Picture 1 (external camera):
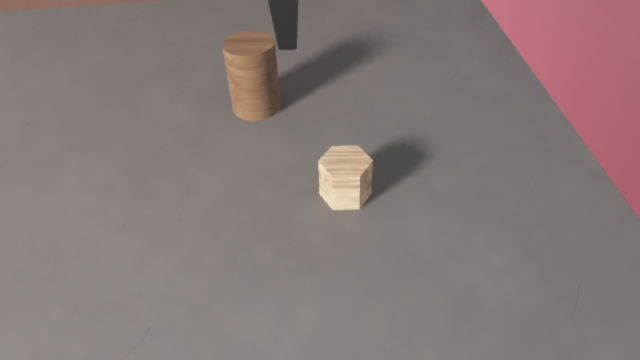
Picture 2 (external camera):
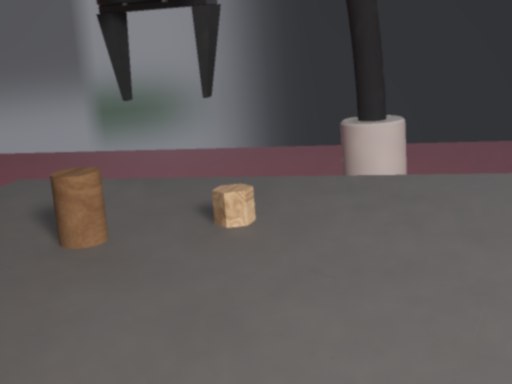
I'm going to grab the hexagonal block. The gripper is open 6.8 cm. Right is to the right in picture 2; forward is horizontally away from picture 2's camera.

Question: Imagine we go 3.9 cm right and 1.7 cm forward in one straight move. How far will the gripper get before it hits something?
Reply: All the way
